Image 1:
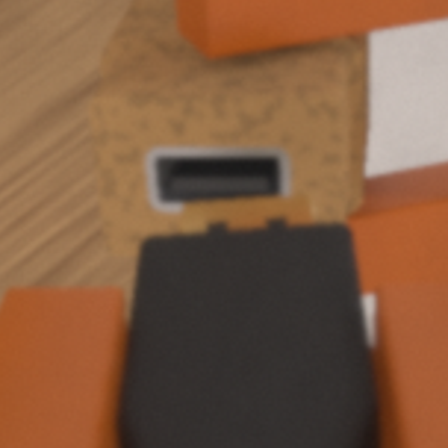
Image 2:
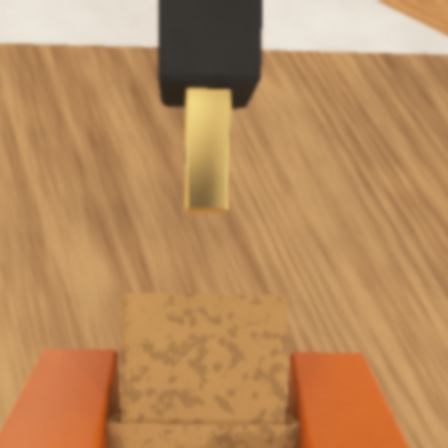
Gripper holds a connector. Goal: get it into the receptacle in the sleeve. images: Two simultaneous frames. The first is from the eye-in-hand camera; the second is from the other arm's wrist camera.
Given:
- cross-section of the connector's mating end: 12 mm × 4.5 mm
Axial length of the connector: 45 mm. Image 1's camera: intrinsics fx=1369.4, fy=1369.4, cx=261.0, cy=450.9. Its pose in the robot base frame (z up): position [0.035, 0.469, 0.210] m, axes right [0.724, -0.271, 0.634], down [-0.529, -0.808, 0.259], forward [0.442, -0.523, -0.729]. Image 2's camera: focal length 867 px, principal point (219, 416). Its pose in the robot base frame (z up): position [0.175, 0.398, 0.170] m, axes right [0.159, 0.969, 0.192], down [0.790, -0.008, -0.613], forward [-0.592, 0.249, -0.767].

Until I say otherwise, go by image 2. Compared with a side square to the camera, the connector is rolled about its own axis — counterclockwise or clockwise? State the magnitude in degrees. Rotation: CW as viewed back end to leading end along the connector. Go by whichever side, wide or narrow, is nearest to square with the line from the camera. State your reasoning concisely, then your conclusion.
Across its leading end, its midline runs from (184, 212) to (226, 213)
Square to the camera, that would run from (184, 212) to (226, 212)
So it's rolled about 2° counterclockwise
=> 2° counterclockwise

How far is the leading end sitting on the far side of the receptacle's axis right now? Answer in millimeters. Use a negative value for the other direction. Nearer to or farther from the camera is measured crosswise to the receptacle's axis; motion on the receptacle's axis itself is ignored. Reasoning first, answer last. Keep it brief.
Image 2: leading end at (205, 212), receptacle at (204, 299)
Image 1: leading end at (248, 220), receptacle at (218, 179)
Let g be the gap along the axis, d the offset away from image 2's camera, and s the offset to the right in image 2
s ≈ -0.1 mm
In image 2 it looks 9.4 mm out along the axis: 1.0 g - 0.05 d = 9.4
In image 1 it looks 3.8 mm across the axis (right is positive): -0.94 d - 0.34 s = 3.8
Solving: g = 9.2 mm, d = -4.0 mm
=> -4.0

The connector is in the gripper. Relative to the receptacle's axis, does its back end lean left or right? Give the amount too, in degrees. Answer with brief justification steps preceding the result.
Leading end at (205, 212)
20 mm back along its center line: (208, 15)
If it were straight, that would be at (207, 21)
The difference has a component of 0.2 px right
At about 9.49 px/mm, that's 0.2 / 9.49 = 0.0 mm
Its back end leans asin(0.0 / 20) = 0° that way
=> 0°

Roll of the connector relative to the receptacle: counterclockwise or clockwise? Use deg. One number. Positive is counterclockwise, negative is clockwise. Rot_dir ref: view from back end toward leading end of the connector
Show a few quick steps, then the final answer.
Across its leading end, its midline runs from (184, 212) to (226, 213)
Matched to the receptacle, that would run from (184, 212) to (226, 212)
So it's rolled about 2° counterclockwise
=> 2

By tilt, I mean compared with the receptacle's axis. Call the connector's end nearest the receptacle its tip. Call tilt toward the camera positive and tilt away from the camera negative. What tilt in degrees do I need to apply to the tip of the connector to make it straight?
+6°

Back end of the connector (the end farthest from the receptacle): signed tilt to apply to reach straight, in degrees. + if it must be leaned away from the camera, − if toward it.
6°

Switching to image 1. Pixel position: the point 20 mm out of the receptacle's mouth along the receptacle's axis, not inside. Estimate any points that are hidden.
(189, 272)

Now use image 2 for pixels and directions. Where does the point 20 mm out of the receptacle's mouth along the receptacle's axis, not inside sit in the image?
(206, 120)

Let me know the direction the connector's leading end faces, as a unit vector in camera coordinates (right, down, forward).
[-0.02, 0.98, 0.20]

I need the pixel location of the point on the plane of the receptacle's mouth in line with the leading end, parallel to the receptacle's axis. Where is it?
(204, 298)

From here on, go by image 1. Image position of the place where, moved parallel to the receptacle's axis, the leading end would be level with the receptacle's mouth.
(258, 180)
